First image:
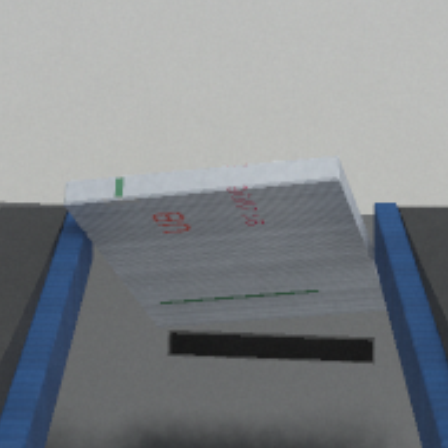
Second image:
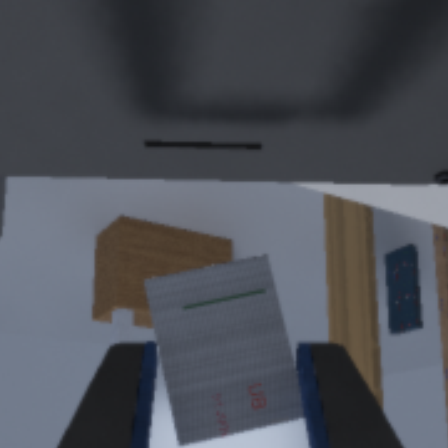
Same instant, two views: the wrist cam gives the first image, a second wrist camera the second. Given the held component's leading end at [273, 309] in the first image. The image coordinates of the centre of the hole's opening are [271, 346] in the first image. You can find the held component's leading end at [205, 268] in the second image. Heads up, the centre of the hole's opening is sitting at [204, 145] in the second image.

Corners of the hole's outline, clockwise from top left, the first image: [170, 332], [372, 339], [373, 361], [168, 353]
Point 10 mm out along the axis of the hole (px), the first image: [273, 319]
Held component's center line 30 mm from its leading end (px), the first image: [204, 189]
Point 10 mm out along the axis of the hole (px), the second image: [203, 190]
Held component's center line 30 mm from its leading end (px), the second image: [241, 422]
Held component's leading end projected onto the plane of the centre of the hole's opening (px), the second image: [206, 134]
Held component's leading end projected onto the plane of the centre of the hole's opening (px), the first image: [267, 388]

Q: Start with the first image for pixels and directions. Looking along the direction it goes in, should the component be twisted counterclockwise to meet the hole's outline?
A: No.

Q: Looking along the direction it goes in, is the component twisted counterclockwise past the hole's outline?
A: Yes.

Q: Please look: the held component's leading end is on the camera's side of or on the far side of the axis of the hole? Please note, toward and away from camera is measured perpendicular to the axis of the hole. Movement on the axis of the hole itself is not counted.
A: Camera's side

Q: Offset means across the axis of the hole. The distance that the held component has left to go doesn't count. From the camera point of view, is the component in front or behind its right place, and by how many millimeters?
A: In front, 4.7 mm

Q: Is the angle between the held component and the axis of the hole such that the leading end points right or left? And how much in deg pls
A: Right, 13°

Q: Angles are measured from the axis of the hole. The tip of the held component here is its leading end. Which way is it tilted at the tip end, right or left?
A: right
